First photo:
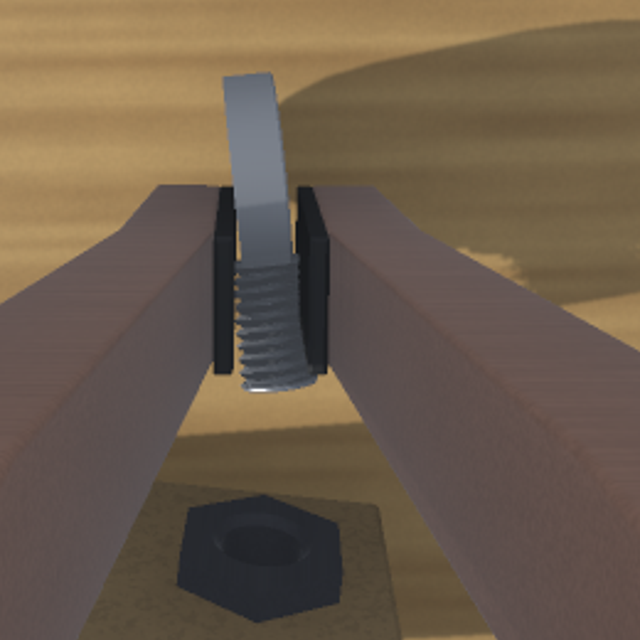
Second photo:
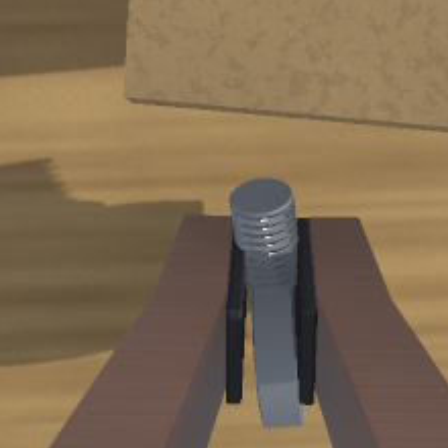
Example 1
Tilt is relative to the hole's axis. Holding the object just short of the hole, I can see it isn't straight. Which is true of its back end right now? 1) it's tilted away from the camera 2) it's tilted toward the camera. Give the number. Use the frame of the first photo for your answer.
1
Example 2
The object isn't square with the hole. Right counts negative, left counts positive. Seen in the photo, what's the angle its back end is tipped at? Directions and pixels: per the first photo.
12.8°
